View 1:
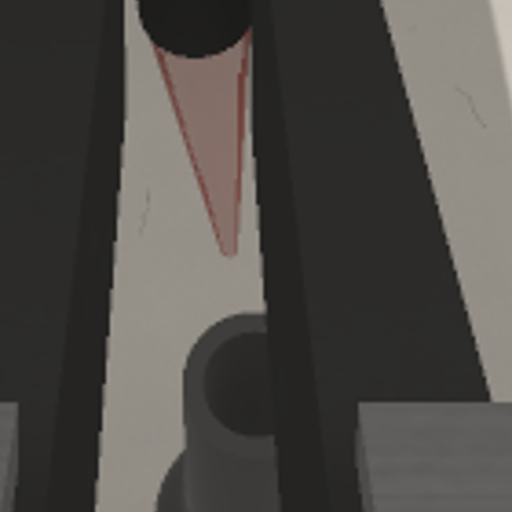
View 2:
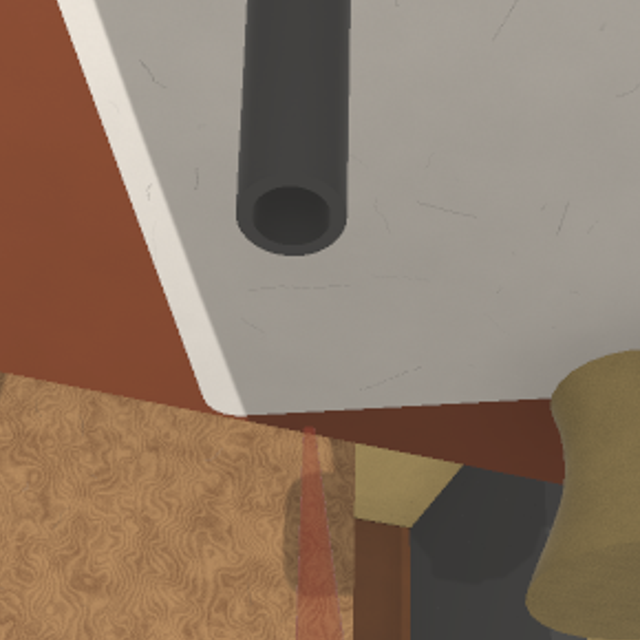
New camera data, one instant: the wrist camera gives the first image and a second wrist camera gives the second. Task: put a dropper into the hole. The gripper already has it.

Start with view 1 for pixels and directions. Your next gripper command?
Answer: Swing the dropper's back end 4 degrees right and 2 degrees to the near side, pivoting on its tip. Move the dropper 3 mm right and 2 mm to the near side. Then push it straight in.
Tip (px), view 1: (229, 249)
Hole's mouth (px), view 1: (255, 383)
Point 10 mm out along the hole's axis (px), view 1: (258, 350)
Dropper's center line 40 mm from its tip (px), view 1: (197, 13)
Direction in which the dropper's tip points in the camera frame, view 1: [0.07, 0.61, 0.79]
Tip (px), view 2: (309, 430)
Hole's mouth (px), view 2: (291, 216)
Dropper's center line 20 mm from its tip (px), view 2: (316, 578)
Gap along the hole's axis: 31 mm
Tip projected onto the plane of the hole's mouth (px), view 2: (314, 226)
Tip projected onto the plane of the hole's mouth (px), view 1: (225, 365)
